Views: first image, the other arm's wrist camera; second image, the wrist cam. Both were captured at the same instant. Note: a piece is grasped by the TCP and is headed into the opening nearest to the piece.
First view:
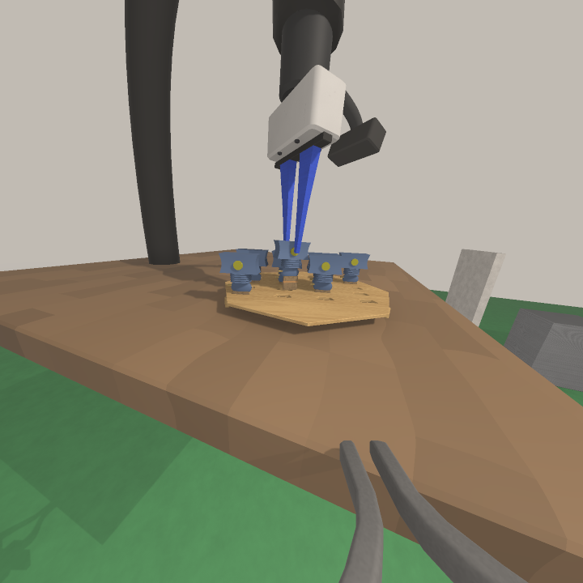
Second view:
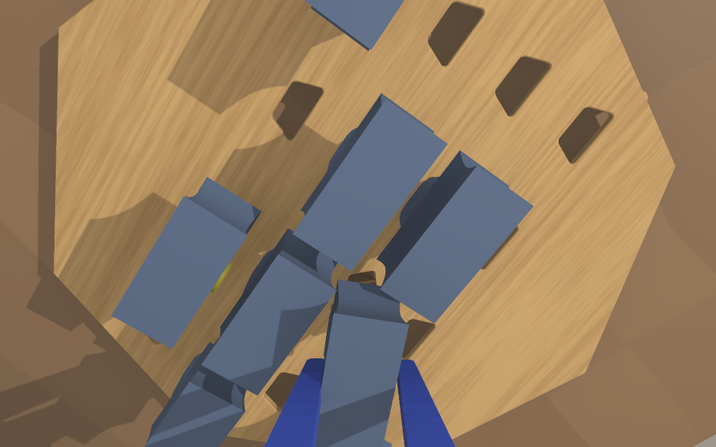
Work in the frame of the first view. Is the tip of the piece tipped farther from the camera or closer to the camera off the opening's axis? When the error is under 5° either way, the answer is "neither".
neither

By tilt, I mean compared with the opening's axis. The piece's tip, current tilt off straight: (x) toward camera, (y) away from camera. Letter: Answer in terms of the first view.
x

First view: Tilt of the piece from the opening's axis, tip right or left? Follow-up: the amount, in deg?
1° left

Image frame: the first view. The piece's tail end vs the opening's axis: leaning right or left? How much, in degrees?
1° right

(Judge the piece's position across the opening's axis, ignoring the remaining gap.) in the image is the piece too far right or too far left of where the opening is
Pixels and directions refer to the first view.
too far right

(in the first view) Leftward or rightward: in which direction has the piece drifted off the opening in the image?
Rightward

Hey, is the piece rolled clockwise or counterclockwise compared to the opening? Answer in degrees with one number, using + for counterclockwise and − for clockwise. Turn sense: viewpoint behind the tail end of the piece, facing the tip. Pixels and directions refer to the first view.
26
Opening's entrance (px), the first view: (284, 289)
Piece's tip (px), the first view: (288, 288)
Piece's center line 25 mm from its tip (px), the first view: (290, 268)
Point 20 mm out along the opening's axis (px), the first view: (285, 273)
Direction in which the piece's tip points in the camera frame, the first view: [-0.07, 0.96, 0.27]
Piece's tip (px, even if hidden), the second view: (358, 292)
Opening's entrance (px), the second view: (350, 302)
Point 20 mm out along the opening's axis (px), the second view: (350, 331)
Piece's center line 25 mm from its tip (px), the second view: (358, 326)
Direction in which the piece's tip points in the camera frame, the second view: [0.01, -0.29, 0.96]
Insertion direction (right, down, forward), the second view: [-0.01, -0.32, 0.95]
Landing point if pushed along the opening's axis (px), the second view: (358, 291)
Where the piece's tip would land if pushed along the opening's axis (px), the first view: (288, 289)

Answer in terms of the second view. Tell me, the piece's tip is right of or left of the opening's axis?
Right

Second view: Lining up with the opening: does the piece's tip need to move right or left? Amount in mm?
2.9 mm left
